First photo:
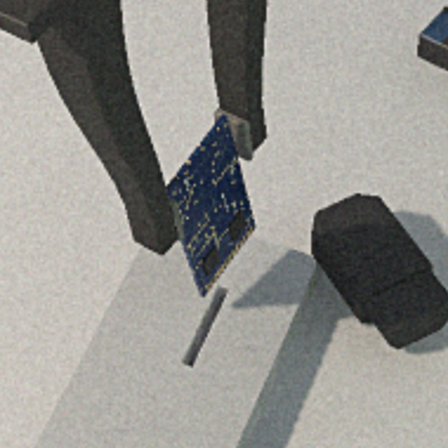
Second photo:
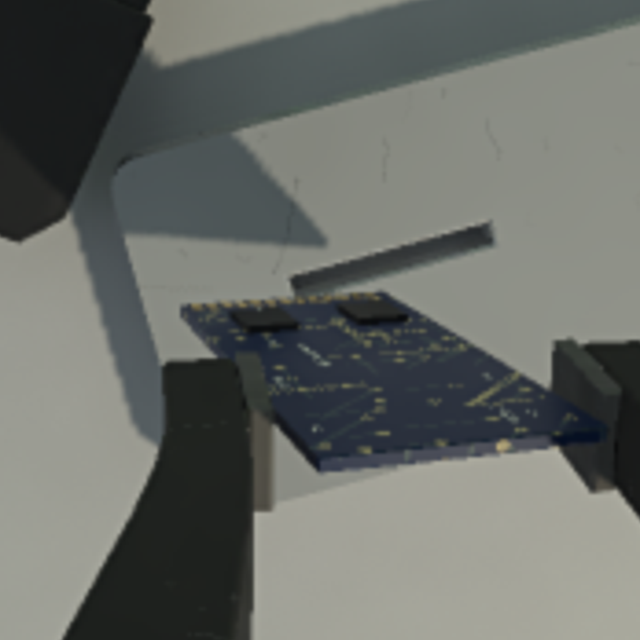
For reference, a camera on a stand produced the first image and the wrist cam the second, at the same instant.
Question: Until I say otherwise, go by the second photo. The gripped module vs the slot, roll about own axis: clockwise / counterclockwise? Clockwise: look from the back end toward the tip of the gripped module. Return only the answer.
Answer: Clockwise

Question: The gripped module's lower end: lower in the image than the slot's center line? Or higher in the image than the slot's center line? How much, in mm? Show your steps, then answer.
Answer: Tip at (283, 303), slot at (392, 260)
Gap along the axis ≈ 11.6 mm
Pushed straight in, it lands at (276, 286)
Its miss has a component of 26.7 px down in the image
Scale that way ≈ 6.79 px/mm
Offset = 26.7 / 6.79 = 3.9 mm
Answer: 3.9 mm lower

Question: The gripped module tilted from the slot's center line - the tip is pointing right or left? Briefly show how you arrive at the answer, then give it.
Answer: Tip at (283, 303)
50 mm back along its center line: (408, 401)
If it were straight, that would be at (325, 406)
The difference has a component of 84.0 px right
At about 9.77 px/mm, that's 84.0 / 9.77 = 8.6 mm
Its back end leans asin(8.6 / 50) = 10° that way, so its tip points left
Answer: Left

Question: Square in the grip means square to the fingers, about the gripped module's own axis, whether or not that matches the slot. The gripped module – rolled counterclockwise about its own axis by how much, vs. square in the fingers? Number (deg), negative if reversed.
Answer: 0

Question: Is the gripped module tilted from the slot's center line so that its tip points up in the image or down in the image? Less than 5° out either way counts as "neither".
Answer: neither
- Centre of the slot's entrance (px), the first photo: (206, 324)
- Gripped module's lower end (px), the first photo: (228, 261)
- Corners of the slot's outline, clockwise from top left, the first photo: (220, 285), (229, 288), (192, 365), (182, 362)
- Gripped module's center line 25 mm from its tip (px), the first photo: (216, 223)
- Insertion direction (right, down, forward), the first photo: [0.08, 0.64, 0.77]
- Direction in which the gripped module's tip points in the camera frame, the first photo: [0.19, 0.52, 0.84]
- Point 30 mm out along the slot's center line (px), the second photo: (432, 303)
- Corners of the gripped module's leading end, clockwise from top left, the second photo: (179, 304), (383, 290), (383, 302), (179, 316)
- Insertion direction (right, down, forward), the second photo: [0.03, -0.18, 0.98]
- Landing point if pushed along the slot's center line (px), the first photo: (229, 282)
